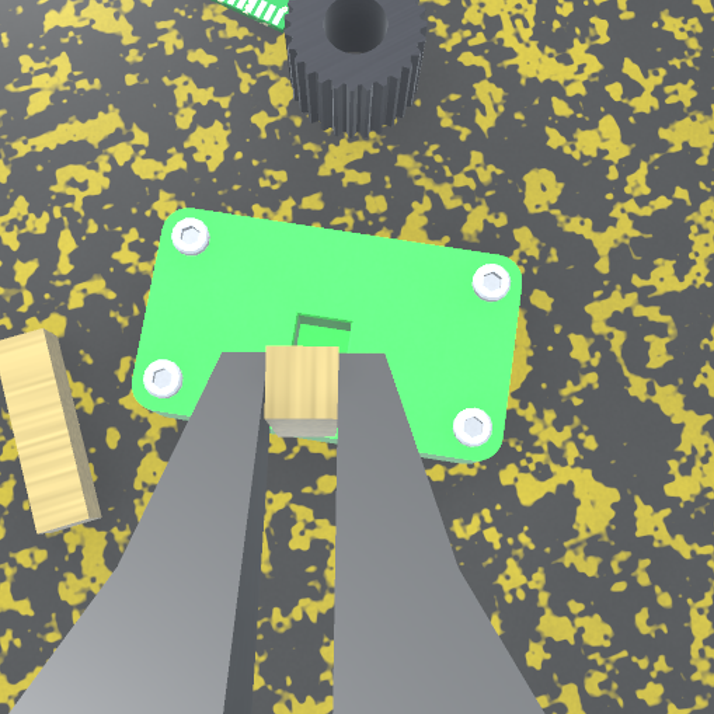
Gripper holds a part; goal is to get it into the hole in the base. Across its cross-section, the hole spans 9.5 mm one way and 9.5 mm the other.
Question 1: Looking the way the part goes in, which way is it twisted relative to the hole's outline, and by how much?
Counterclockwise, 9°

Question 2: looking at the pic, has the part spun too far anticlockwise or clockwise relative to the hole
anticlockwise

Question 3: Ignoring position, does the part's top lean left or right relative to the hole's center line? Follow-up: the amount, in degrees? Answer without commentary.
Right, 1°

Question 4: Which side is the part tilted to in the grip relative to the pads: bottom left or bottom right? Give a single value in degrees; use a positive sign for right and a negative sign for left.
-1

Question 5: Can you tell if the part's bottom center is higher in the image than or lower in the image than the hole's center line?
Lower

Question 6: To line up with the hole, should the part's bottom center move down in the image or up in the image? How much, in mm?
Up, 12.1 mm
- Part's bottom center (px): (307, 408)
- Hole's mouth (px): (320, 345)
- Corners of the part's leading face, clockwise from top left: (279, 379), (336, 379), (335, 437), (278, 436)
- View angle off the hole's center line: 9°
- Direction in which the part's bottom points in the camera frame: [-0.02, 0.20, 0.98]
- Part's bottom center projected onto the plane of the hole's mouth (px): (309, 414)
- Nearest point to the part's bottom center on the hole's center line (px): (319, 334)
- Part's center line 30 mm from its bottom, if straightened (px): (299, 386)
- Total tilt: 1°
